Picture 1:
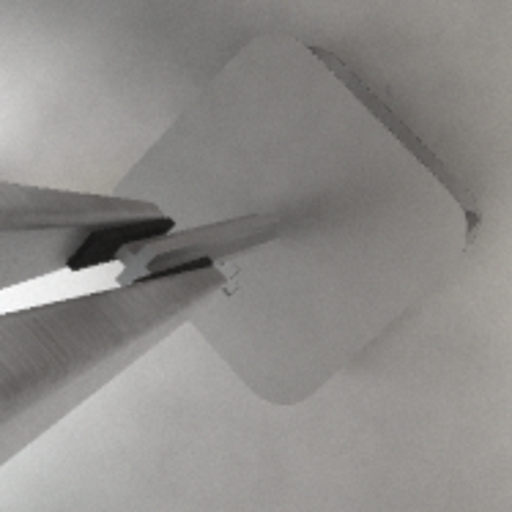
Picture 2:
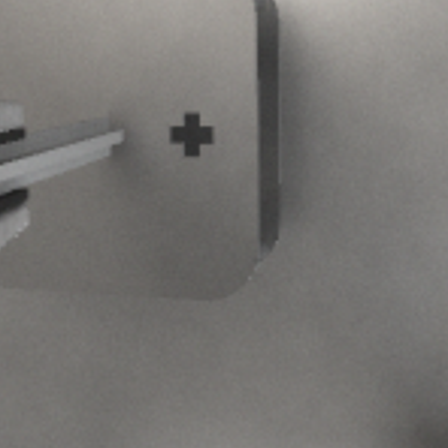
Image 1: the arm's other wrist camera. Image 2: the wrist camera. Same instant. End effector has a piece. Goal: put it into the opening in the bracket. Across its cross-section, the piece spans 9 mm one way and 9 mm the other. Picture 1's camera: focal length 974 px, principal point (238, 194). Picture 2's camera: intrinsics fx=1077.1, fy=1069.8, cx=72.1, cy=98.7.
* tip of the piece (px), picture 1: (264, 228)
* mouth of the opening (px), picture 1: (220, 277)
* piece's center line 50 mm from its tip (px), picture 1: (194, 249)
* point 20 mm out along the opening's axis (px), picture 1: (194, 287)
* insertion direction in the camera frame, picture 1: [0.32, -0.05, 0.95]
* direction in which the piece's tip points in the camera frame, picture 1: [0.32, -0.05, 0.95]
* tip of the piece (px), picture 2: (104, 136)
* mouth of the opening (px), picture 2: (190, 135)
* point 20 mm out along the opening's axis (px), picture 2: (170, 142)
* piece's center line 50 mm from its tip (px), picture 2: (26, 158)
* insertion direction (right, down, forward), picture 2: [0.32, -0.05, 0.95]
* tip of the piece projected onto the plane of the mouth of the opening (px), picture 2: (110, 134)
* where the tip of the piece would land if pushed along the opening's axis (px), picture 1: (270, 227)

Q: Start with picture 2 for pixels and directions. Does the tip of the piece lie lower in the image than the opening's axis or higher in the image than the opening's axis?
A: higher

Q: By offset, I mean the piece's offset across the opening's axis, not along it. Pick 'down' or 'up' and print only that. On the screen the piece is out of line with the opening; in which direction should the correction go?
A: down

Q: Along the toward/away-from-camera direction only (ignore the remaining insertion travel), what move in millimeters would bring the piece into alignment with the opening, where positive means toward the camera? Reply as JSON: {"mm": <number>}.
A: {"mm": 18}

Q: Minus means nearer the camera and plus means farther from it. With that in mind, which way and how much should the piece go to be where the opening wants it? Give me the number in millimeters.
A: -18 mm

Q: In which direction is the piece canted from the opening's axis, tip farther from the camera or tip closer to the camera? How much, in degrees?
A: 0 degrees

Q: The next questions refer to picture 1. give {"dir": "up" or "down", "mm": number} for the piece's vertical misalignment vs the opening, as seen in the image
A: {"dir": "up", "mm": 8}

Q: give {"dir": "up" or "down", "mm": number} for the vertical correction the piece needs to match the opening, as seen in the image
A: {"dir": "down", "mm": 8}
